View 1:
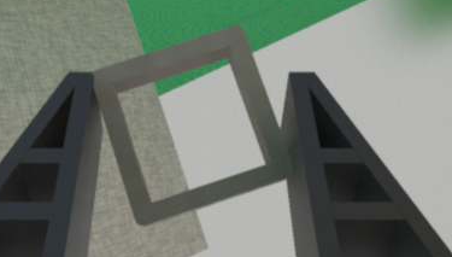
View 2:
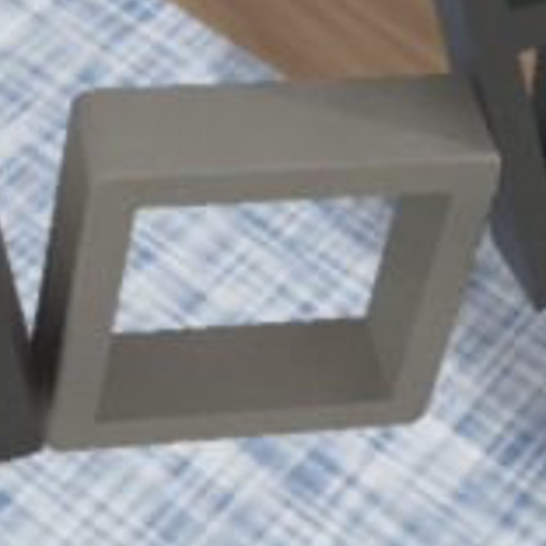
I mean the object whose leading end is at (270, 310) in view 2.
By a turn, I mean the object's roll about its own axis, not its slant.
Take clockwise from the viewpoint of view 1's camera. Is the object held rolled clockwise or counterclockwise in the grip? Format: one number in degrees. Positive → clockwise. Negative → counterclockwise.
-18
